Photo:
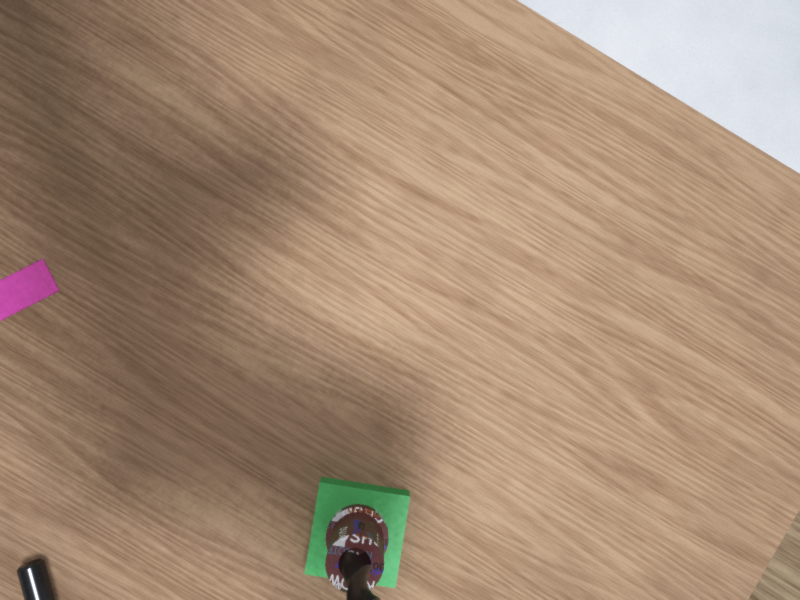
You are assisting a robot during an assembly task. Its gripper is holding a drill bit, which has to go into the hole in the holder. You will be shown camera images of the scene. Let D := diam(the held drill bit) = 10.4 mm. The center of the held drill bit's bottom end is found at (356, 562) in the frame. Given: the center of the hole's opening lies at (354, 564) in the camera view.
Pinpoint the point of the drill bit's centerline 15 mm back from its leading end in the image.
(359, 579)
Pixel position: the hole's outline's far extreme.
(353, 580)
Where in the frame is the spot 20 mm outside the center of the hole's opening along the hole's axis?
(352, 586)
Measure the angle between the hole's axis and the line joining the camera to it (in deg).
19.5
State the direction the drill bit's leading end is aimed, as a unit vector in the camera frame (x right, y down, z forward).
[-0.13, 0.01, 0.99]
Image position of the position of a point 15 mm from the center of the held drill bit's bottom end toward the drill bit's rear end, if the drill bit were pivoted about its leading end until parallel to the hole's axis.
(354, 578)
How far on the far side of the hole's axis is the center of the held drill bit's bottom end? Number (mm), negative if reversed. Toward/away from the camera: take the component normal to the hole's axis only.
-3.0
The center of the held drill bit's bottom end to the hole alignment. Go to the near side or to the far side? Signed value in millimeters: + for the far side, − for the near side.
3.0
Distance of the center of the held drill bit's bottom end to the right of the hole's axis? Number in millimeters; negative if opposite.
0.5
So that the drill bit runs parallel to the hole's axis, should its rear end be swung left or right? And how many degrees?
5.8° left
